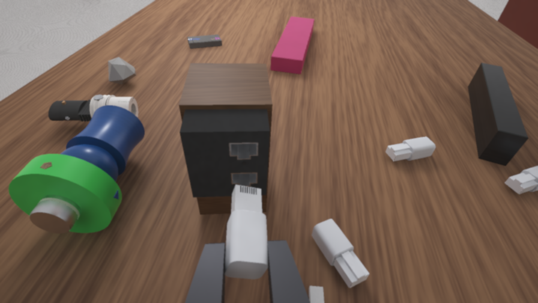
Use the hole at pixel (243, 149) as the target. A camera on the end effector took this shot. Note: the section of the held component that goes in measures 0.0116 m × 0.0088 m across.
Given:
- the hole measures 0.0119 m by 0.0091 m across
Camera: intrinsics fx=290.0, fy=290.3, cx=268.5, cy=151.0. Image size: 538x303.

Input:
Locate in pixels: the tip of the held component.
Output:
[246, 191]

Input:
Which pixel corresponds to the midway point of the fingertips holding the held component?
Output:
[246, 244]

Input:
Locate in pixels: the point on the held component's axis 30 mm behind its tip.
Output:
[246, 253]

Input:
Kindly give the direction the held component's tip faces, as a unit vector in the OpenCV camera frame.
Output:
[-0.05, -0.68, 0.73]

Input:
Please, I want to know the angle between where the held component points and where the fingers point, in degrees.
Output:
2 degrees

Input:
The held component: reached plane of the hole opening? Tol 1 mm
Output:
no

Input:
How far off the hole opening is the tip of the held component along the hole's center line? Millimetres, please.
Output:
14 mm

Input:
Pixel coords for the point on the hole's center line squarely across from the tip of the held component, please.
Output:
[244, 171]

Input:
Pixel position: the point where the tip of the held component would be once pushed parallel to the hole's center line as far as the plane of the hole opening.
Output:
[245, 168]

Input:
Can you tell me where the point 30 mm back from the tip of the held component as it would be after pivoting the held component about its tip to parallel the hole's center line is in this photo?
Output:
[247, 253]

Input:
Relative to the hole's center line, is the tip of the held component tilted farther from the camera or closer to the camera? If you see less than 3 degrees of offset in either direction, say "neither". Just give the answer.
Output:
neither

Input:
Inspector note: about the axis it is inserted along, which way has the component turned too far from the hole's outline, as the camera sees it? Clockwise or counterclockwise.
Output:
clockwise

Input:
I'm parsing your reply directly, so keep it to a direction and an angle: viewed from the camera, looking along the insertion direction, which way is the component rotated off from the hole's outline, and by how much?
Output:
clockwise 16°

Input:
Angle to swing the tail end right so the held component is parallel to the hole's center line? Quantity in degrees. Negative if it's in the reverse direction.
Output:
1

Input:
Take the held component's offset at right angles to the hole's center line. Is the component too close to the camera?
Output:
No.

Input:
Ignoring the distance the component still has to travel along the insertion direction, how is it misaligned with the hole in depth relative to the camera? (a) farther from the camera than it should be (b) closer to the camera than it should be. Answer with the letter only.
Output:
a
